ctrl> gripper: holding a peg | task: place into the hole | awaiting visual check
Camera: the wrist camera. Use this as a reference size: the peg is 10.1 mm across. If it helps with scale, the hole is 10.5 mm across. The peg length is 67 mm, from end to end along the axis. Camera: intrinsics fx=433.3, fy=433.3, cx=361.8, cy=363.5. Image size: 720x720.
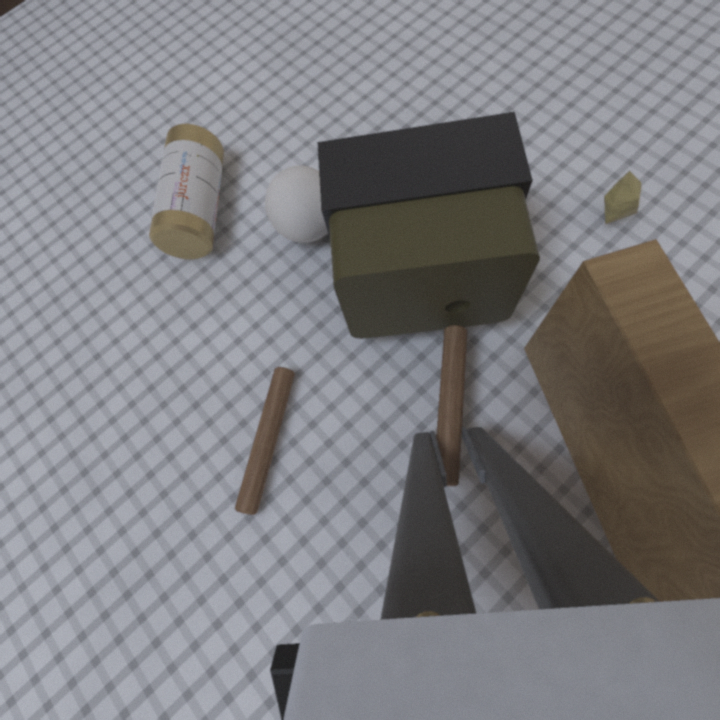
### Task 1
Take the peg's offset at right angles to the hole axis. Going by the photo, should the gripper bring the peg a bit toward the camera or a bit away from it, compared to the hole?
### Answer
A bit toward the camera, 16.7 mm.
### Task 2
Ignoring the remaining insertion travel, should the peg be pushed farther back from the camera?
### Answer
No.
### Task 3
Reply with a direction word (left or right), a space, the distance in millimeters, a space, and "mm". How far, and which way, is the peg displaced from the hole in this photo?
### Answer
left 2.2 mm
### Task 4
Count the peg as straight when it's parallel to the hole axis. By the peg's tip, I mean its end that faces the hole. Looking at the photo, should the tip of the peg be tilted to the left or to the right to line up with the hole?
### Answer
To the left.
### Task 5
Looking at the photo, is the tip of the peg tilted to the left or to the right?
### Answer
To the right.
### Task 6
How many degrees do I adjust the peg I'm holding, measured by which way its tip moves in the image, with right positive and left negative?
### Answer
-12°
